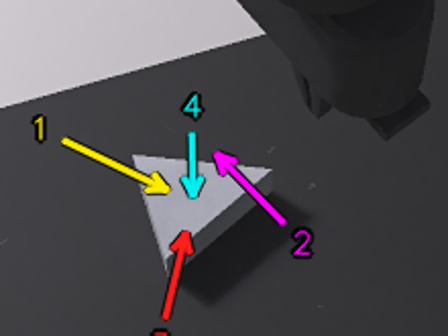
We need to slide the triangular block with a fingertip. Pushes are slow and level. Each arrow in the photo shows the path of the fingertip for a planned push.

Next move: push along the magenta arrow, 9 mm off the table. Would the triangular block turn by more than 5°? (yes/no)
yes
